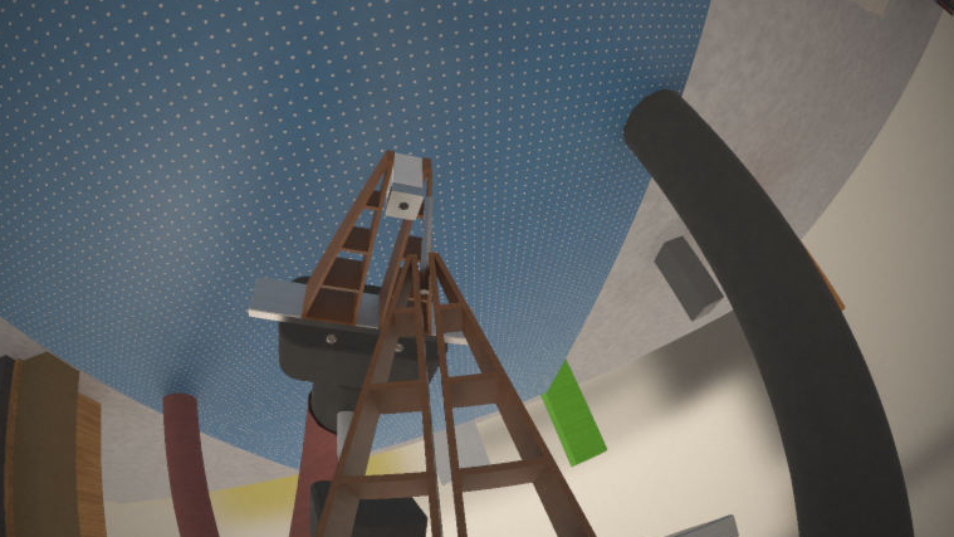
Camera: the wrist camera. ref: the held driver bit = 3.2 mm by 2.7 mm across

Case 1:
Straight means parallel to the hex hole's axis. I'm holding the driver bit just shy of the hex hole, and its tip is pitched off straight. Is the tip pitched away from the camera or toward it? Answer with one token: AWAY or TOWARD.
TOWARD
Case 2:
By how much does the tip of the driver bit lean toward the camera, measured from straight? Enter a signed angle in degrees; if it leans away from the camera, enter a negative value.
6°
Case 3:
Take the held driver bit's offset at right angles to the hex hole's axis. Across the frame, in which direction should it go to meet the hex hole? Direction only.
left
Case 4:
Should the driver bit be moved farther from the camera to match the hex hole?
Yes
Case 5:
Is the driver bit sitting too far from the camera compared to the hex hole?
No
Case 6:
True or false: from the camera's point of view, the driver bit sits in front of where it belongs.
True
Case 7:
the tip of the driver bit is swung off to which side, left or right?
right
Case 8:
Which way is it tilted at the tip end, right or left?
right
